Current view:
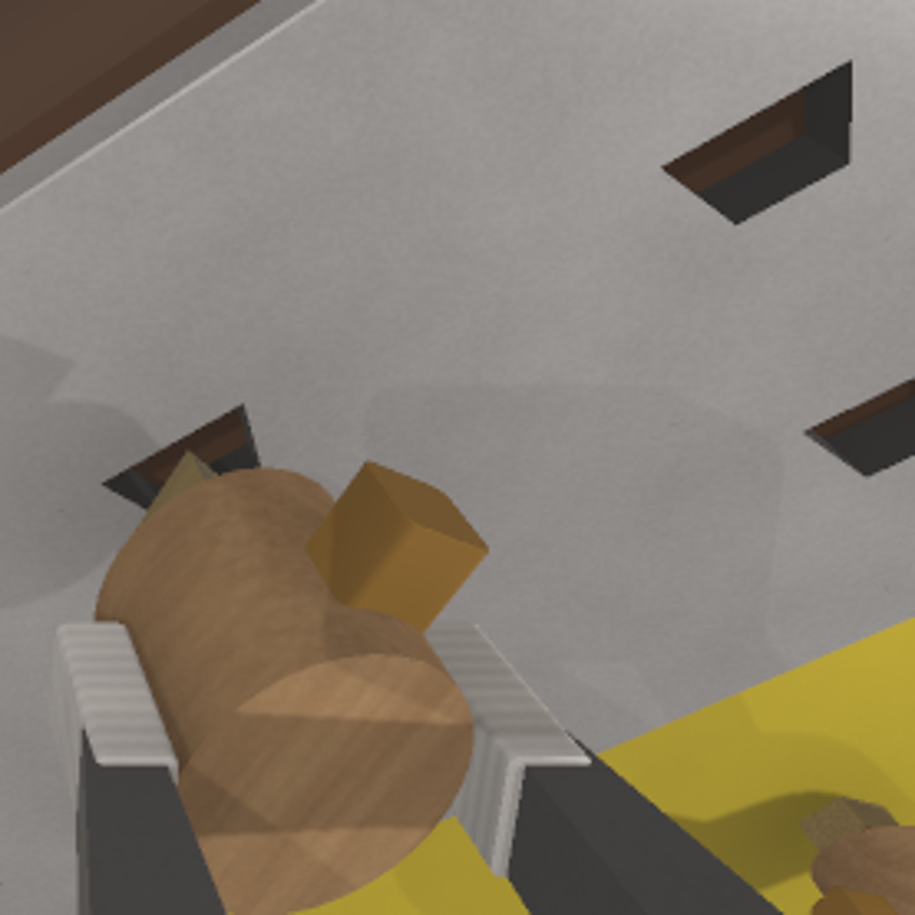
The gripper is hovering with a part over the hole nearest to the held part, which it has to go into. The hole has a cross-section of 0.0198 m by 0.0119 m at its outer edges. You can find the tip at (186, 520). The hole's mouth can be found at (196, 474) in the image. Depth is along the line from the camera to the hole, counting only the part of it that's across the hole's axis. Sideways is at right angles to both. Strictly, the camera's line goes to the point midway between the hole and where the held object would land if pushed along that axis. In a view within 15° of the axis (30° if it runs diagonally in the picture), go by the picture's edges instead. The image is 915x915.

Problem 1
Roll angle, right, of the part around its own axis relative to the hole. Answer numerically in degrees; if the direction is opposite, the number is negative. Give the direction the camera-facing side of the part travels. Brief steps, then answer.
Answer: Across its tip, its midline runs from (151, 572) to (223, 466)
Matched to the hole, that would run from (128, 557) to (246, 483)
So it's rolled about 27° left
=> -27

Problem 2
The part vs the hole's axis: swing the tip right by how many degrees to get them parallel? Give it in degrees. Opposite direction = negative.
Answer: 4

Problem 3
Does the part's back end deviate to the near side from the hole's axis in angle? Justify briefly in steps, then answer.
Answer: Tip at (186, 520)
30 mm back along its center line: (279, 715)
If it were straight, that would be at (263, 734)
The difference has a component of 13.6 px to the near side
At about 6.91 px/mm, that's 13.6 / 6.91 = 2.0 mm
Its back end leans asin(2.0 / 30) = 4° that way, so its tip points to the far side
=> yes

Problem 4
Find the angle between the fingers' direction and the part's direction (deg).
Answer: 8°

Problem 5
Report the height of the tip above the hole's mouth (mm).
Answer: 3.9 mm

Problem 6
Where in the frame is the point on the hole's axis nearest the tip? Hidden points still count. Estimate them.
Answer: (204, 497)
